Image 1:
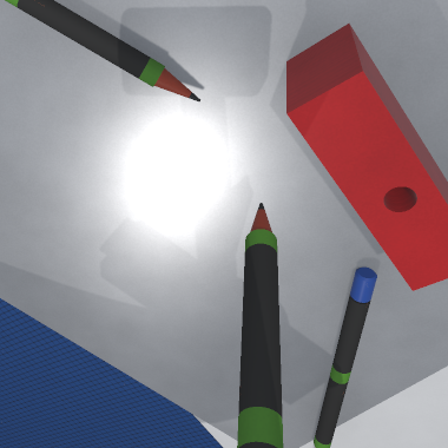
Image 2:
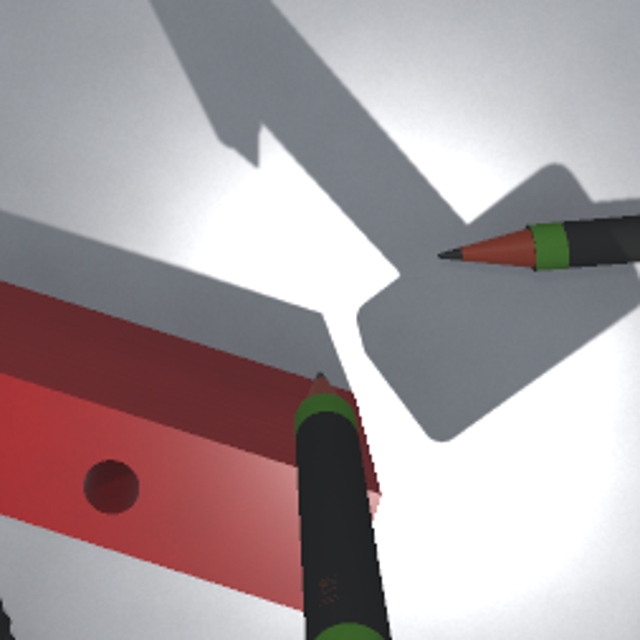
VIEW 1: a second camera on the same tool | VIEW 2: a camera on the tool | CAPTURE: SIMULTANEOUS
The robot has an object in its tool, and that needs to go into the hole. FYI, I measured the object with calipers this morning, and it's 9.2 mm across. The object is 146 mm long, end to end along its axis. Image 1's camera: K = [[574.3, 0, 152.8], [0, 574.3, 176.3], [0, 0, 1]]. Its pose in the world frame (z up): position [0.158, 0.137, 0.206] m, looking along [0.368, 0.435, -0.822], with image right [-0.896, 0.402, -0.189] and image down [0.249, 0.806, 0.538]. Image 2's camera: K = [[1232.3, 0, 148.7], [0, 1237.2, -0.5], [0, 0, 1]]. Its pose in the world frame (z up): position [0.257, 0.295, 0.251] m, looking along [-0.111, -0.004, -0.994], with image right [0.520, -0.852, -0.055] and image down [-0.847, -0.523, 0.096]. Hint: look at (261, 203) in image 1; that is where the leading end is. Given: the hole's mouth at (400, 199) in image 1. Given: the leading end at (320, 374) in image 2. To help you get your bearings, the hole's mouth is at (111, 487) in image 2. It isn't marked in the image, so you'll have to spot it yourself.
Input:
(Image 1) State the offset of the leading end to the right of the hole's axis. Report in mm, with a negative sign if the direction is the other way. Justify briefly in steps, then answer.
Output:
Leading end at (261, 203), hole at (400, 199)
Gap along the axis ≈ 9.5 mm
Pushed straight in, it lands at (262, 187)
Its miss has a component of 135.6 px to the left
Scale that way ≈ 3.19 px/mm
Offset = 135.6 / 3.19 = 42.5 mm
Answer: -42.5

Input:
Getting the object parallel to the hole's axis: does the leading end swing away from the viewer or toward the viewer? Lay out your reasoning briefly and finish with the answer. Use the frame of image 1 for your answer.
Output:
Leading end at (261, 203)
50 mm back along its center line: (260, 323)
If it were straight, that would be at (254, 319)
The difference has a component of 4.6 px away from the viewer
At about 2.93 px/mm, that's 4.6 / 2.93 = 1.6 mm
Its back end leans asin(1.6 / 50) = 2° that way, so its leading end points toward the viewer
Answer: Away
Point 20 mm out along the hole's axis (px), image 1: (411, 238)
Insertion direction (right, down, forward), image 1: [0.19, -0.54, 0.82]
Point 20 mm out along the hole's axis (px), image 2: (100, 548)
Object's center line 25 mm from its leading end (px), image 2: (327, 442)
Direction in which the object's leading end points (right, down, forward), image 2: [0.10, -0.10, 0.99]
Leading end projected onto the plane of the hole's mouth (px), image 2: (315, 352)

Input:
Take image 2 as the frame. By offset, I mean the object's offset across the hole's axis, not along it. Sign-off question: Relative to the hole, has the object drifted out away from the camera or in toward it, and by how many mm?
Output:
In toward the camera, 25.5 mm

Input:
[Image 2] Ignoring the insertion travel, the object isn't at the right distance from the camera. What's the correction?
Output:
Move it farther from the camera.
